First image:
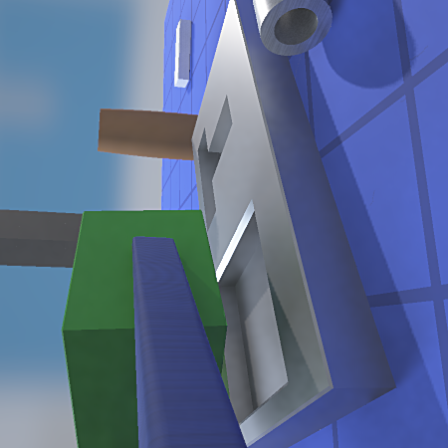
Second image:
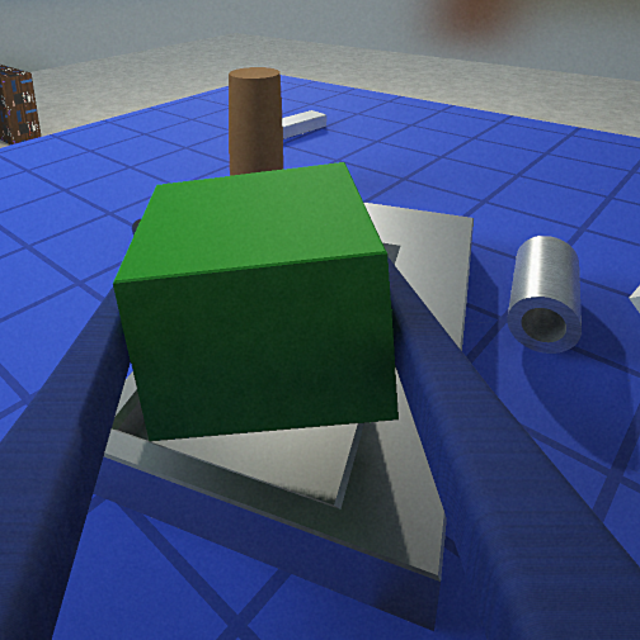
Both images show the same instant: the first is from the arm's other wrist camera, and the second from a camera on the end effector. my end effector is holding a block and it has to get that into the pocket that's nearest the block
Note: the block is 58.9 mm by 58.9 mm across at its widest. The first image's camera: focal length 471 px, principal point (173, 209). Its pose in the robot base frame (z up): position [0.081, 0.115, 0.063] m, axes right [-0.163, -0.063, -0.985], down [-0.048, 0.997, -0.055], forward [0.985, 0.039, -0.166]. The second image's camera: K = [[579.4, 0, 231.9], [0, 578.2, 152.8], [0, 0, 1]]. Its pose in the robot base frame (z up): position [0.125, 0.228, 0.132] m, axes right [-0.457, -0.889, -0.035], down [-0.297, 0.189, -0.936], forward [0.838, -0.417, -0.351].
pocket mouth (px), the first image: (239, 320)
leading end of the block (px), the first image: (206, 324)
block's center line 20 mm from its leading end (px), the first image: (150, 326)
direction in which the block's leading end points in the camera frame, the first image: [1.00, -0.01, 0.07]
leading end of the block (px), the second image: (269, 352)
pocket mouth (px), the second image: (259, 379)
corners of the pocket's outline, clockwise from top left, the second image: (211, 302), (380, 340), (334, 499), (116, 424)
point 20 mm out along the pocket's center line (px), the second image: (258, 323)
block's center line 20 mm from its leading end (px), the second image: (260, 291)
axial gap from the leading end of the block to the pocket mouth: 13.8 mm
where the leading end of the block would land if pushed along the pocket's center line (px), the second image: (269, 391)
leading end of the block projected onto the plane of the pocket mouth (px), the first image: (244, 325)
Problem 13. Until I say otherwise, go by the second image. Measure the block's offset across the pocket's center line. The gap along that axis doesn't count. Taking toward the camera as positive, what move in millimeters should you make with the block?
-4.9 mm
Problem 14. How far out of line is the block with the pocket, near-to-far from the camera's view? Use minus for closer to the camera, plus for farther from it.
-4.9 mm
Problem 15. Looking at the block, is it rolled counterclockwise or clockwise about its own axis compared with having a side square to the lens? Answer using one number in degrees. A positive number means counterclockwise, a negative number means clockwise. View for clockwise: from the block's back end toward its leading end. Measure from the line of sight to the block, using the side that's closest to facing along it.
-4
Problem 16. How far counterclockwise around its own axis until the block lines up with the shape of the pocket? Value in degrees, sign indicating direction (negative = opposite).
-22
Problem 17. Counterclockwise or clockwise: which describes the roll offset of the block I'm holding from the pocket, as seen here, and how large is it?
Counterclockwise, 22°.
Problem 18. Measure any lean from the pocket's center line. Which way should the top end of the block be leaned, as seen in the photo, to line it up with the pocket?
Right
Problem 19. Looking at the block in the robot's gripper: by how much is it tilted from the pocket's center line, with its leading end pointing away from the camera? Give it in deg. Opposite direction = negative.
-3
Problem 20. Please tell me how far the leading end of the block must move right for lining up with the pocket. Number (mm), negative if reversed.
-3.0
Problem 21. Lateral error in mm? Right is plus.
3.0 mm
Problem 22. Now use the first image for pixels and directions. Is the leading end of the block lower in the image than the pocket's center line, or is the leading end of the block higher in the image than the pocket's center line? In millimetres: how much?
1.4 mm lower
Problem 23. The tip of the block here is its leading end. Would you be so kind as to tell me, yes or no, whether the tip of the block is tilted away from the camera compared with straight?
No
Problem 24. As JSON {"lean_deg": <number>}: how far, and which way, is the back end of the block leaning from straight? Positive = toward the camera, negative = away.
{"lean_deg": -6}
